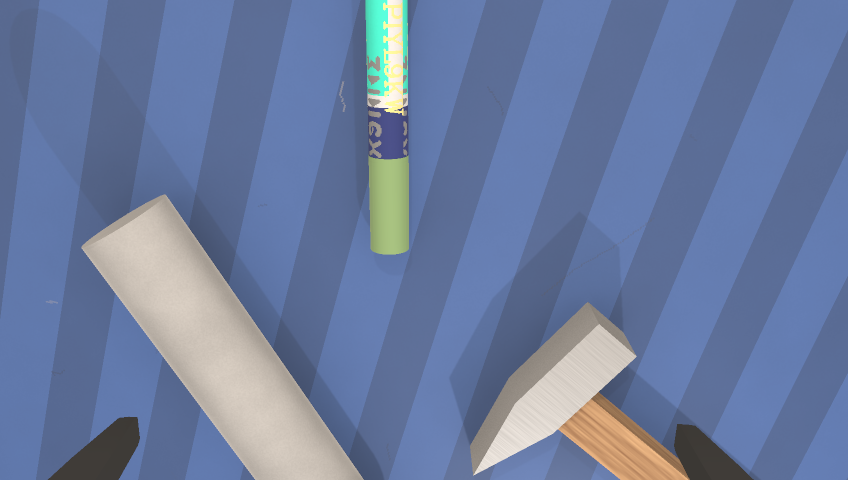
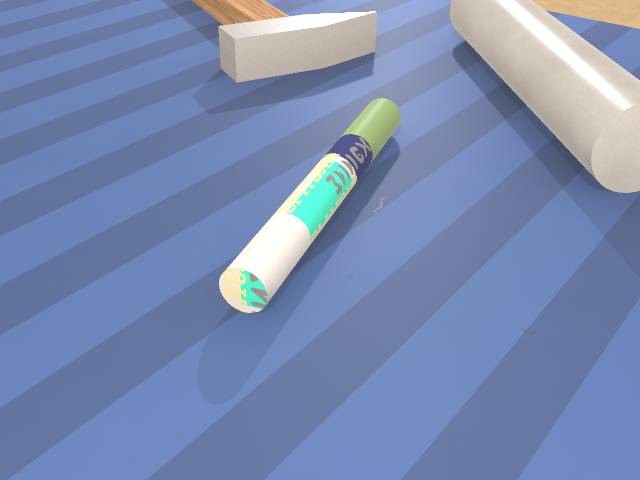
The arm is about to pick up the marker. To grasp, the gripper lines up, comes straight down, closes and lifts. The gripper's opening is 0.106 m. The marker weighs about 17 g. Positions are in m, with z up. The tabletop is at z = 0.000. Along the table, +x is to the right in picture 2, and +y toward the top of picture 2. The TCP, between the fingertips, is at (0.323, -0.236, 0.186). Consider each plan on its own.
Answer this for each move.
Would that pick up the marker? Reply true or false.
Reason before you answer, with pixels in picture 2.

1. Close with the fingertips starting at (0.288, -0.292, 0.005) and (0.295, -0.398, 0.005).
Open fingertips: (248, 207) and (244, 430)
Their height above the table: 0.005 m
Way in: clear.
The fingers overlap it by 0.011 m from their tips.
They meet a corner or a slope.
That's too steep for friction to hold.
Answer: false

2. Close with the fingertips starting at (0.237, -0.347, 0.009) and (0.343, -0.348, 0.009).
Open fingertips: (62, 288) and (421, 294)
Their height above the table: 0.009 m
Way in: clear.
The fingers overlap it by 0.007 m from their tips.
They only catch its edge, so the first finger pushes it aside.
Answer: false

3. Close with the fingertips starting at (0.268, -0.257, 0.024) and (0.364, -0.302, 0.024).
Open fingertips: (201, 117) and (470, 175)
Their height above the table: 0.024 m
Way in: clear.
Between the pads: nothing. They close 0.008 m short of it.
Answer: false

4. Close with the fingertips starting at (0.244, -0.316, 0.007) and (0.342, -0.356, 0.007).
Open fingertips: (111, 236) and (420, 316)
Their height above the table: 0.007 m
Way in: clear.
The fingers overlap it by 0.009 m from their tips.
Width at the pads: 0.015 m
Once gripped, the pads press on it head-on.
Weight: about 17 g
Center of mass: (327, 185), 0.060 m horizontally from the middle of where it's gripped
The pads can hold that.
Answer: true

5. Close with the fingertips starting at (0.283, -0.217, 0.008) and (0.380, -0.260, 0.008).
Open fingertips: (250, 114) and (487, 162)
Their height above the table: 0.008 m
Way in: clear.
The fingers overlap it by 0.008 m from their tips.
Width at the pads: 0.016 m
Once gripped, the pads press on it about 5° from head-on.
Weight: about 17 g
Center of mass: (327, 185), 0.044 m horizontally from the middle of where it's gripped
The pads can hold that.
Answer: true

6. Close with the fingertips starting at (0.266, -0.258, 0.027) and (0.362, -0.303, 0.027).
Open fingertips: (197, 111) and (467, 169)
Their height above the table: 0.027 m
Way in: clear.
Between the pads: nothing. They close 0.011 m short of it.
Answer: false
